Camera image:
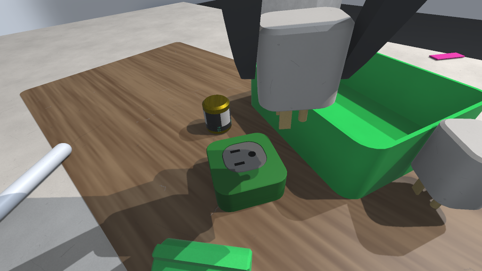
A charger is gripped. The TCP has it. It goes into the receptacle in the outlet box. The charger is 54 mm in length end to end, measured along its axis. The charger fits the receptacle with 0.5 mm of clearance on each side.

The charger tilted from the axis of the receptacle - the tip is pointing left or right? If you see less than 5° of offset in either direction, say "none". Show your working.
Tip at (291, 120)
50 mm back along its center line: (300, 28)
If it were straight, that would be at (305, 26)
The difference has a component of 5.0 px left
At about 2.43 px/mm, that's 5.0 / 2.43 = 2.1 mm
Its upper end leans asin(2.1 / 50) = 2° that way, so its tip points right
Final answer: none
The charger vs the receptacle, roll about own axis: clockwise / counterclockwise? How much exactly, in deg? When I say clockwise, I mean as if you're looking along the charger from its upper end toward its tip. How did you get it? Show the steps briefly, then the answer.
Across its tip, its midline runs from (277, 121) to (306, 119)
Matched to the receptacle, that would run from (278, 124) to (304, 117)
So it's rolled about 15° clockwise
Final answer: clockwise, 15°
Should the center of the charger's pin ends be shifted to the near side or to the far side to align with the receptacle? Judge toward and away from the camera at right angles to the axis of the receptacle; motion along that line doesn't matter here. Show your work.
Tip at (291, 120), receptacle at (244, 155)
Gap along the axis ≈ 36.6 mm
Pushed straight in, it lands at (285, 163)
Its miss has a component of 5.1 px to the near side
Scale that way ≈ 1.05 px/mm
Offset = 5.1 / 1.05 = 4.9 mm
Final answer: far side
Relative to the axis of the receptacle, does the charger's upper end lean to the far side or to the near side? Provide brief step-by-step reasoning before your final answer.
If it were straight, the charger would be seen about 54° from end-on
It's seen about 51° from end-on
Its upper end leans 54 - 51 = 3° to the near side, so its tip points to the far side
Final answer: near side
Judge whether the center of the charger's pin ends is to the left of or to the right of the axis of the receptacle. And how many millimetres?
right, 29.3 mm
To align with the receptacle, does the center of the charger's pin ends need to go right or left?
left
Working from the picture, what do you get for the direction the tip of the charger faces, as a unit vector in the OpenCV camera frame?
[0.09, 0.73, 0.68]
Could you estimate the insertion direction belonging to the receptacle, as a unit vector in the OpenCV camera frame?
[0.04, 0.76, 0.65]
